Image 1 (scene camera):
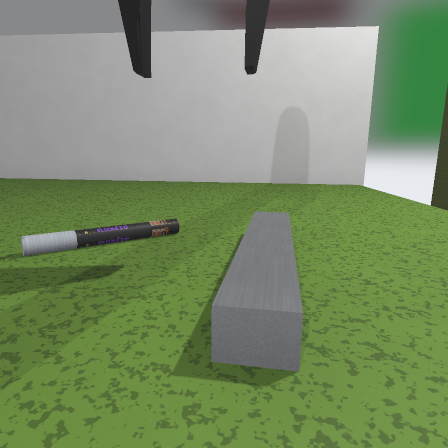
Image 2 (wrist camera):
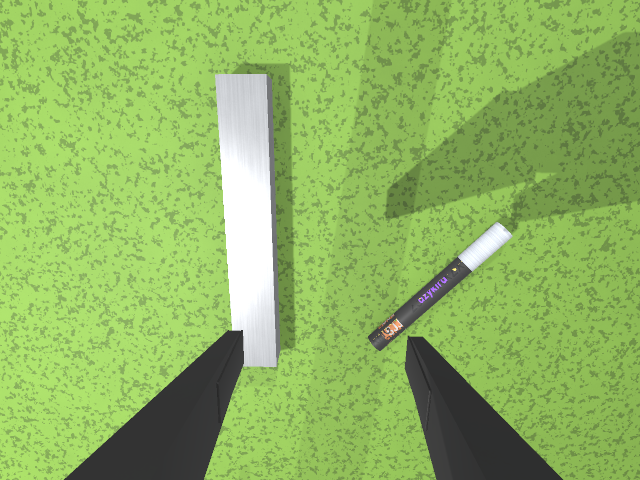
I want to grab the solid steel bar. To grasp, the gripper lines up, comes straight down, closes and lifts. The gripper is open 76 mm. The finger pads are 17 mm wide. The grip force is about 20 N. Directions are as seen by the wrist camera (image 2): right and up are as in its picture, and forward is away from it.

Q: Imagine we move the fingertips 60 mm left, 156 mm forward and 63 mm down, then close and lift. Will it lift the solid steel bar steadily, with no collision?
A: No

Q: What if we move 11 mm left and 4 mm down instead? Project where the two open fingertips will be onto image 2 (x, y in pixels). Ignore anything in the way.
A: (220, 355) and (382, 360)

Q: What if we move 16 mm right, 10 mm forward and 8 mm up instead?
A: (280, 324) and (433, 329)

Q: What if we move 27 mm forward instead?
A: (253, 332) and (394, 337)

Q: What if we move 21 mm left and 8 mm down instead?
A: (198, 364) and (360, 369)

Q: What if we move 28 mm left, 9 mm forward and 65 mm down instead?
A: (190, 473) and (344, 479)

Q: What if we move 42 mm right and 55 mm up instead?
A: (332, 229) and (496, 234)

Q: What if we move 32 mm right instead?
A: (311, 346) and (474, 352)

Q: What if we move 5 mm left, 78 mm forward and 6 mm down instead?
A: (259, 323) and (372, 327)
